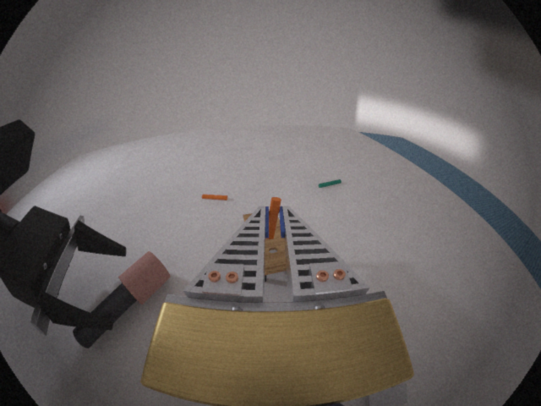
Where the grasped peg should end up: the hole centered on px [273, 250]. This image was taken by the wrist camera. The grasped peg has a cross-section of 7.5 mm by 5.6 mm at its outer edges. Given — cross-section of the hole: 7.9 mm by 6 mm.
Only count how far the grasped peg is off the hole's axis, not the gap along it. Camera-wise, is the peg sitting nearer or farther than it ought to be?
farther
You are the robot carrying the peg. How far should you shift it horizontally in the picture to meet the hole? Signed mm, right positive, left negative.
+3.1 mm
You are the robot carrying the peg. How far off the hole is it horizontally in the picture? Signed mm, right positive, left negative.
-3.1 mm
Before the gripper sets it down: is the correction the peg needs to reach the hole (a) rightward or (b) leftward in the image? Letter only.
a
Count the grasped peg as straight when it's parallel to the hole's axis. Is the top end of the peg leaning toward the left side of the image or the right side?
Right side
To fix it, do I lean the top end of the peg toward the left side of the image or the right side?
Left side
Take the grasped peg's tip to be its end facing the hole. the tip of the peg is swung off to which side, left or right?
left
